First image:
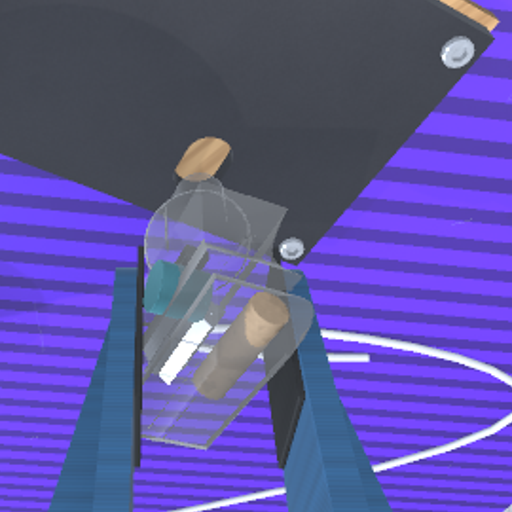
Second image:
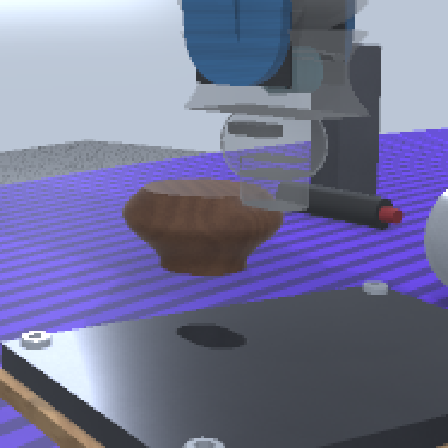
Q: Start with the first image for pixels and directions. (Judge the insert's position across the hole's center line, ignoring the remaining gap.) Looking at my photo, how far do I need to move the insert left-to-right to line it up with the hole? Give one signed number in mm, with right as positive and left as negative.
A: +2.7 mm
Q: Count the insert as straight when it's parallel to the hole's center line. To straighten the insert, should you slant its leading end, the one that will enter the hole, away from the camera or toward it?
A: away
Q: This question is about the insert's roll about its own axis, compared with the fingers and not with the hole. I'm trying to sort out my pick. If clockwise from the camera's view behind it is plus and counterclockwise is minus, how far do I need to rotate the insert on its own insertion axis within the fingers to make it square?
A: -21°
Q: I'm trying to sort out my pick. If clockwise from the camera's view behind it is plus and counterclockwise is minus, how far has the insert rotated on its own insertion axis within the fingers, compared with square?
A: 21°
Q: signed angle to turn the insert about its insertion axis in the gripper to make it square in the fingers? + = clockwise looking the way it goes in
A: -21°
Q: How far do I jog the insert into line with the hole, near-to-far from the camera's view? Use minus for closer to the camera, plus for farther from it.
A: +12.1 mm
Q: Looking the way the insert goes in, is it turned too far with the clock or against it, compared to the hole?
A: Against it
